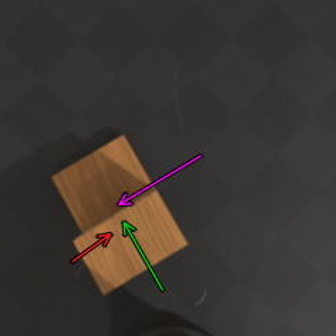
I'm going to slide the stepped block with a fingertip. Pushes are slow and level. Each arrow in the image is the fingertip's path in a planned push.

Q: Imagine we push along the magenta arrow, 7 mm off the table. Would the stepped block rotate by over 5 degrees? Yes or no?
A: Yes
